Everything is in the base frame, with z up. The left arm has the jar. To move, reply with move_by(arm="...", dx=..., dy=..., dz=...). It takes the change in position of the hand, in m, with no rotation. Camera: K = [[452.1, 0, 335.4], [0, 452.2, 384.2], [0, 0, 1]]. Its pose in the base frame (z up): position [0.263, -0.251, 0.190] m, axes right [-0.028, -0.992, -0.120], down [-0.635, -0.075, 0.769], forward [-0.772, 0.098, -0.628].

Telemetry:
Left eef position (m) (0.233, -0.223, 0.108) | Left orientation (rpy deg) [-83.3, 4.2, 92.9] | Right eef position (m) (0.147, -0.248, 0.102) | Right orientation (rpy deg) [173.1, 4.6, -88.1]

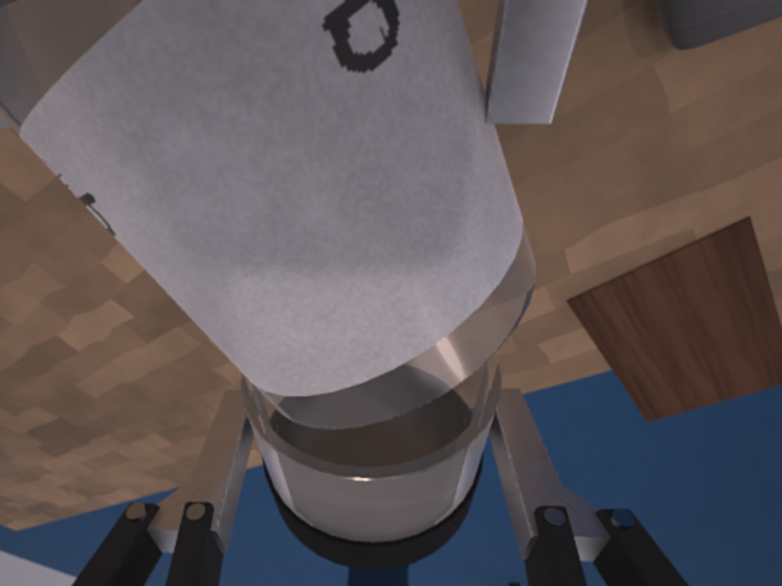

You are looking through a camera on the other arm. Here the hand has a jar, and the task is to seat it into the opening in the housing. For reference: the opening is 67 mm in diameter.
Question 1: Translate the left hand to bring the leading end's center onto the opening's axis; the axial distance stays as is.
move_by(arm="left", dx=0.000, dy=0.006, dz=-0.008)

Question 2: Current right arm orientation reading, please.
[173.1, 4.6, -88.1]

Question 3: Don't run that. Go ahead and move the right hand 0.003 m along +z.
move_by(arm="right", dx=0.000, dy=0.000, dz=0.003)
